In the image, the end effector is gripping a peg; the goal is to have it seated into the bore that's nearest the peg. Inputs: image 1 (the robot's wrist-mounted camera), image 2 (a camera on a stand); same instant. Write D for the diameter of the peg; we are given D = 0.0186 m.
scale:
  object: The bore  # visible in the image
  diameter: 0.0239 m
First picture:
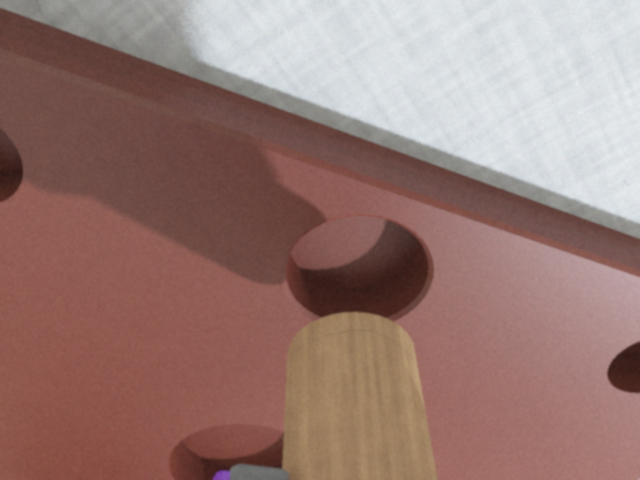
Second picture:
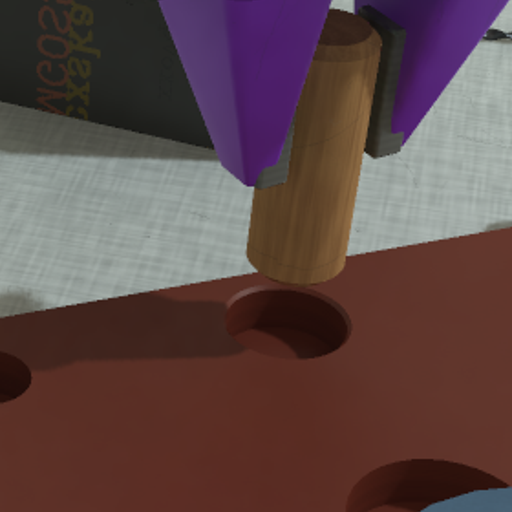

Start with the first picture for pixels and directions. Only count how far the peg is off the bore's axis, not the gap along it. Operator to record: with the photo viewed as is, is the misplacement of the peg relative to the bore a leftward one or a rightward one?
Leftward
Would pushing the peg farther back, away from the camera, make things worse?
Yes
